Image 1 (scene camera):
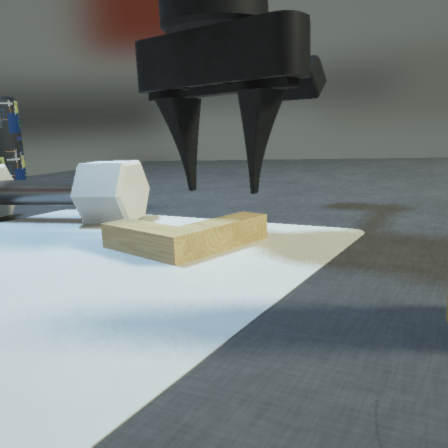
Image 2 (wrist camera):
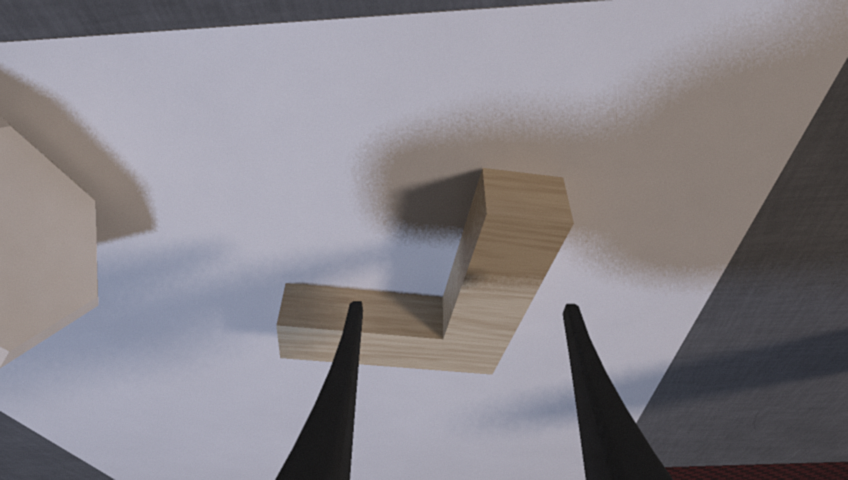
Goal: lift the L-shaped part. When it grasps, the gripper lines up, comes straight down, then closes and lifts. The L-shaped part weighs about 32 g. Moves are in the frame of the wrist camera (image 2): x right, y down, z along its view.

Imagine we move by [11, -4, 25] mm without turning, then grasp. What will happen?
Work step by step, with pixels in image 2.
Open fingertips: [410, 281] and [580, 283]
Their height above the table: 14 mm
Way in: clear.
The fingers overlap it by 3 mm from their tips.
Width at the pads: 23 mm
Once gripped, the pads press on it about 5° from head-on.
Weight: about 32 g
Center of mass: [435, 304], 28 mm horizontally from the middle of where it's gripped
The pads can hold that.
Answer: It's held firmly, and lifts cleanly.

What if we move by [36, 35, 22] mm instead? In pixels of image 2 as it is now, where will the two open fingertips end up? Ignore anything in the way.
[493, 417] and [667, 419]

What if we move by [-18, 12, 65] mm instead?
[334, 316] and [470, 318]

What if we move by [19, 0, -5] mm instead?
[440, 308] and [648, 311]

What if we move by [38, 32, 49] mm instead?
[488, 381] and [636, 383]

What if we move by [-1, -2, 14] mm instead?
[364, 291] and [547, 293]
